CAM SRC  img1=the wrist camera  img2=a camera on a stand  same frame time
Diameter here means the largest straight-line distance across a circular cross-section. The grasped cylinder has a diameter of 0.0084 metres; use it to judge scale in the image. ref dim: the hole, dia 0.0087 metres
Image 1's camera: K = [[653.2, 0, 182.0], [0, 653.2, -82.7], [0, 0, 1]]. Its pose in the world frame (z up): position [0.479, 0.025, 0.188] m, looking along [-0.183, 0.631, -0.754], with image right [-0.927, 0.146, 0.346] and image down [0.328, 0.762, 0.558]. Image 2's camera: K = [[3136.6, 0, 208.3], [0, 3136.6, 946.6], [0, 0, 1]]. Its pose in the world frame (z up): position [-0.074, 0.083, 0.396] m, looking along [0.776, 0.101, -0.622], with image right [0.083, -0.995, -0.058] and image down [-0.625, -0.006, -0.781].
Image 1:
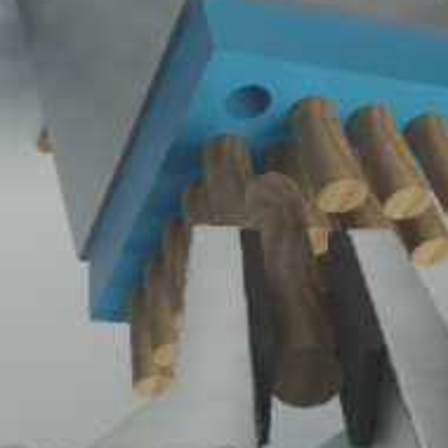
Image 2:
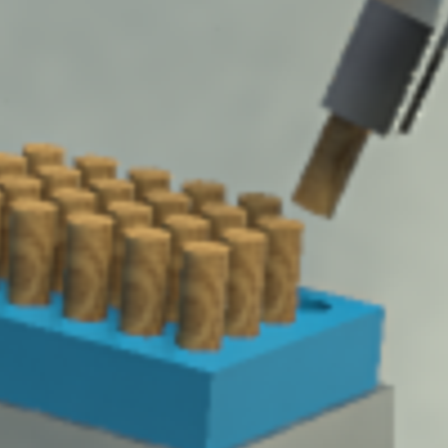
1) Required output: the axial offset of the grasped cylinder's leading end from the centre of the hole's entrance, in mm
18.0 mm
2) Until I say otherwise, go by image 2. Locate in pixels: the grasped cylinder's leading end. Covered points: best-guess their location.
[311, 208]
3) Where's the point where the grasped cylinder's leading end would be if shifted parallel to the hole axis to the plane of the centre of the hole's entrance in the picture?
[302, 304]
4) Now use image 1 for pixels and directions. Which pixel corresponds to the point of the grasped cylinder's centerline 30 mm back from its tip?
[304, 372]
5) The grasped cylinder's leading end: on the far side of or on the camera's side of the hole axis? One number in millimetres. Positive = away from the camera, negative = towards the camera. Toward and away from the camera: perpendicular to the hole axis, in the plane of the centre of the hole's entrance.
1.0
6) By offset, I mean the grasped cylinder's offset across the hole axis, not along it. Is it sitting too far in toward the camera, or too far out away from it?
Too far out away from it
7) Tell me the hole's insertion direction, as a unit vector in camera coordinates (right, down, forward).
[-0.13, -0.52, 0.84]
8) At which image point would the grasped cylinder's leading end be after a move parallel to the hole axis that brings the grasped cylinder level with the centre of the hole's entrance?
[247, 106]
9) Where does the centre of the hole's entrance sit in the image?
[247, 102]
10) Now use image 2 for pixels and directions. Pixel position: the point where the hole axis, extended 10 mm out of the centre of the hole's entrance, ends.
[312, 252]
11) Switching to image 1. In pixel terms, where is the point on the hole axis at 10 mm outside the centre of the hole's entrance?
[260, 149]
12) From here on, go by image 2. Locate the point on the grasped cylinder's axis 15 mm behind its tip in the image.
[345, 132]
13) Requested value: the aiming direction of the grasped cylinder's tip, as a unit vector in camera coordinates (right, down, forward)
[-0.41, 0.83, 0.37]
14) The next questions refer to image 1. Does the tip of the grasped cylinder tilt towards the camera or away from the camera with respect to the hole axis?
away
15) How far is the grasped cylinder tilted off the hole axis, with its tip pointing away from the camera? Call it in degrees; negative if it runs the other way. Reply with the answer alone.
20
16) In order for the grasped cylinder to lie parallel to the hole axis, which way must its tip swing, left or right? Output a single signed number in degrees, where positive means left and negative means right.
3
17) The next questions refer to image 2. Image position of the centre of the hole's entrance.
[308, 305]
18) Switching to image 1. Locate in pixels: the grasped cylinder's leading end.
[272, 196]
